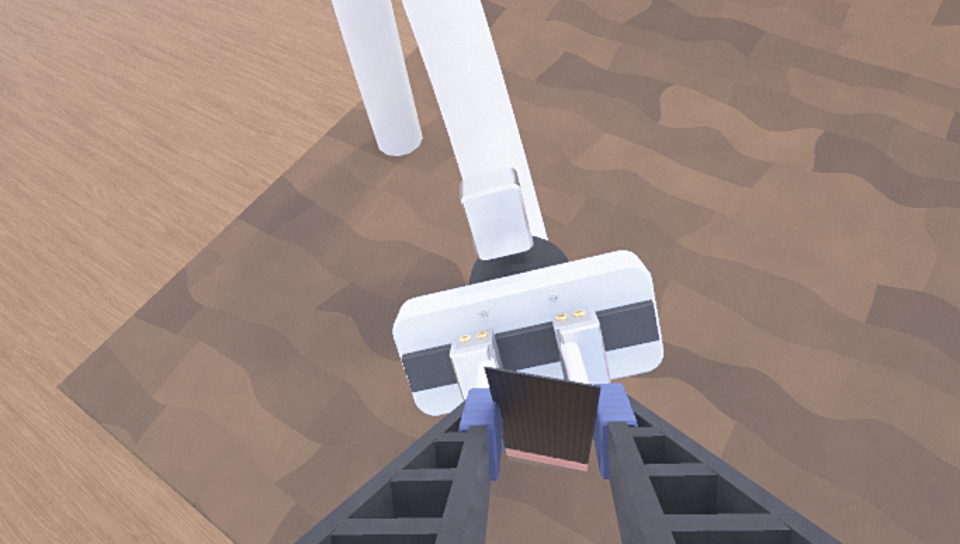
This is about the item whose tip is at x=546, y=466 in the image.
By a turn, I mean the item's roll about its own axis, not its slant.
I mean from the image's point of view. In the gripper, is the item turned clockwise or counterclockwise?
clockwise

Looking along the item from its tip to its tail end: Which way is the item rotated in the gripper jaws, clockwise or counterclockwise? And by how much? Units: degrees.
counterclockwise, 13°
